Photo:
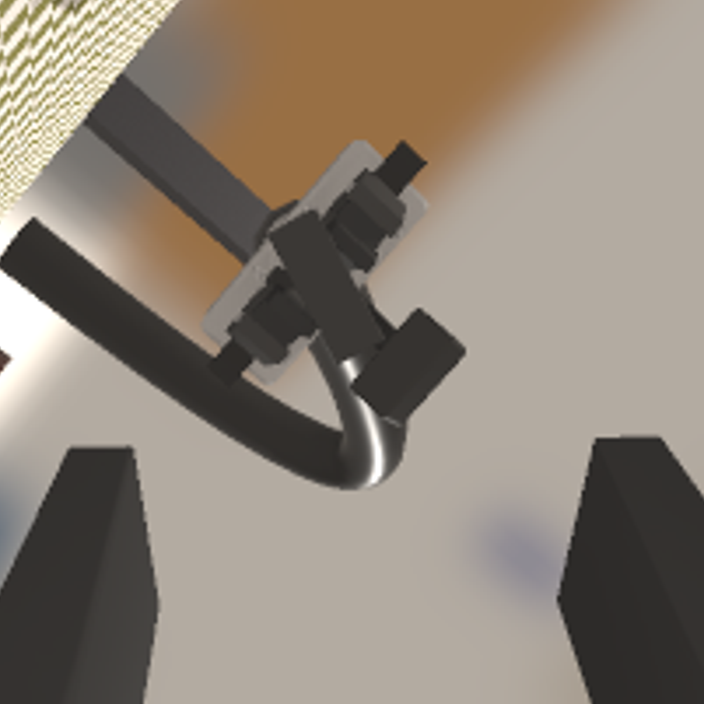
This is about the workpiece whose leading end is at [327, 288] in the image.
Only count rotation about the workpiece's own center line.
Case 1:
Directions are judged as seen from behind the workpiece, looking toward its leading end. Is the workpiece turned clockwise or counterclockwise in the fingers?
Counterclockwise
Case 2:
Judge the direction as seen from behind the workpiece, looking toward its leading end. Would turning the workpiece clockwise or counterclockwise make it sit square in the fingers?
Clockwise
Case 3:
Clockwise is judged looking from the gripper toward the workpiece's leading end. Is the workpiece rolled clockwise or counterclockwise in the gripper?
Counterclockwise
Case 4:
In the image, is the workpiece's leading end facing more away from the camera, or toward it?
Toward
